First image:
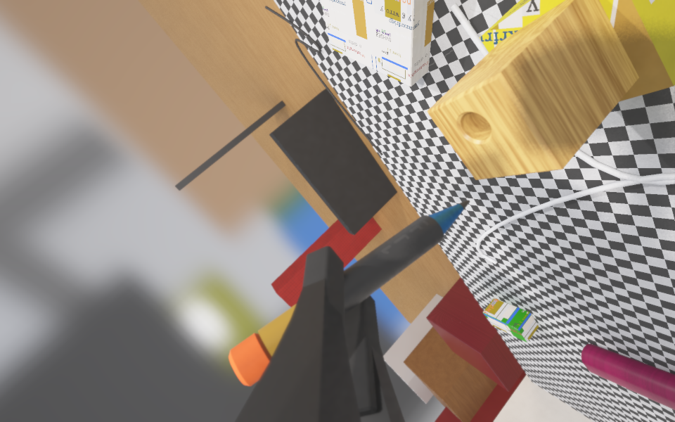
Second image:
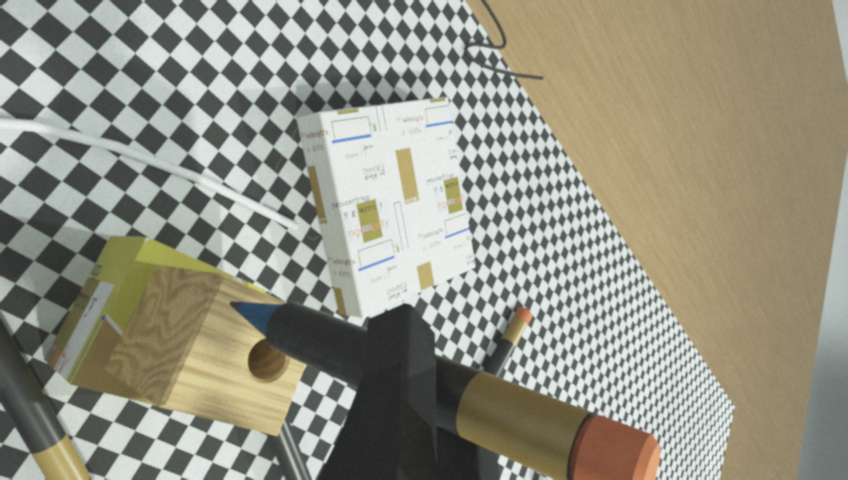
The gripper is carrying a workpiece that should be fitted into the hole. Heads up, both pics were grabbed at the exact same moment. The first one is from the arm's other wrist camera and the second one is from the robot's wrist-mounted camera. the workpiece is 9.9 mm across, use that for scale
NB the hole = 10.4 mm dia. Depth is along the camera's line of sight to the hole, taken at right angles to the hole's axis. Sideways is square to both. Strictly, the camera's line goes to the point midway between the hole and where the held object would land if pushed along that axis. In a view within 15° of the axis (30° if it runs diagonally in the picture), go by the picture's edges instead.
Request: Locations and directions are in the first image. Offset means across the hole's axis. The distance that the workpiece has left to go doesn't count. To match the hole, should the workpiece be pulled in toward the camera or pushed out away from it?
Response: Pulled in
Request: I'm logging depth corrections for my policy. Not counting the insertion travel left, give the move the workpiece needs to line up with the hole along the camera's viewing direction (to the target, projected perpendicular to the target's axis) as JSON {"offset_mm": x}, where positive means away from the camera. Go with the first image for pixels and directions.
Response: {"offset_mm": -16.0}
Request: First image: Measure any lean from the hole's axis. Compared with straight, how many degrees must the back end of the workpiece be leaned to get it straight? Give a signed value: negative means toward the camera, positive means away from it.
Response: +9°
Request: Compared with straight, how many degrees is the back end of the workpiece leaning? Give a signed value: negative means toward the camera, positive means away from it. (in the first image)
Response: -9°
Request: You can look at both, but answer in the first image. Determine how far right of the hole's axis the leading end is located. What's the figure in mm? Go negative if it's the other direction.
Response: 14.6
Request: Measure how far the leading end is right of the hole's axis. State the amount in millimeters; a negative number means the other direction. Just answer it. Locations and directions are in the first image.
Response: 14.6
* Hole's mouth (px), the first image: [473, 128]
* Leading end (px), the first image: [468, 201]
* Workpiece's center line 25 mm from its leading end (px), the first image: [416, 239]
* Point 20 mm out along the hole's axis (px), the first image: [432, 170]
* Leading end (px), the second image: [231, 303]
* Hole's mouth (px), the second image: [268, 358]
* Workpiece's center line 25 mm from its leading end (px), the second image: [310, 336]
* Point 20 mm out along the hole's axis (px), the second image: [313, 374]
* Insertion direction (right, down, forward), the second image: [-0.69, -0.02, 0.72]
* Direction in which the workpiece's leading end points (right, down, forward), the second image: [-0.79, -0.18, 0.58]
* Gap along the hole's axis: 11.0 mm
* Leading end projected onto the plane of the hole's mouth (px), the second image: [210, 298]
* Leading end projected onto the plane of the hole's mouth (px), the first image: [487, 180]
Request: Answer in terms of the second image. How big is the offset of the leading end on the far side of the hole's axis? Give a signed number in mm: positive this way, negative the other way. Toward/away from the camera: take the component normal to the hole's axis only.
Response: -19.6
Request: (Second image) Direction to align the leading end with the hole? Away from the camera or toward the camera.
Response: Away
